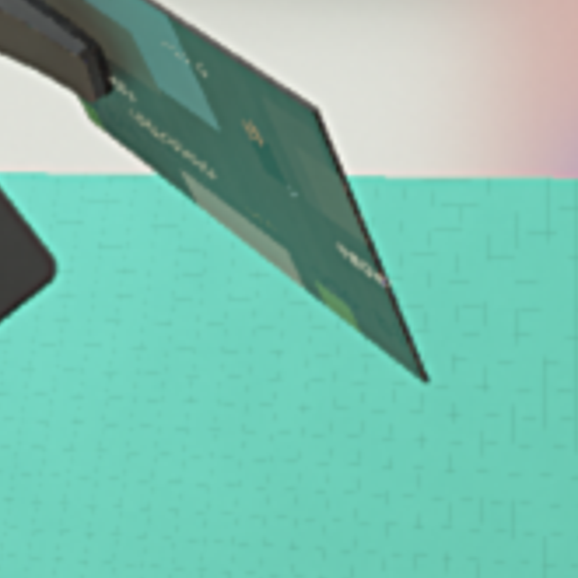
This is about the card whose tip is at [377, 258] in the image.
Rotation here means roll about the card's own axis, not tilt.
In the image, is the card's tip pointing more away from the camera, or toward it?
Toward
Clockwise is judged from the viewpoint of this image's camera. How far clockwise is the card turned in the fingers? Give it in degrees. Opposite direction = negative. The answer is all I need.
-5.5
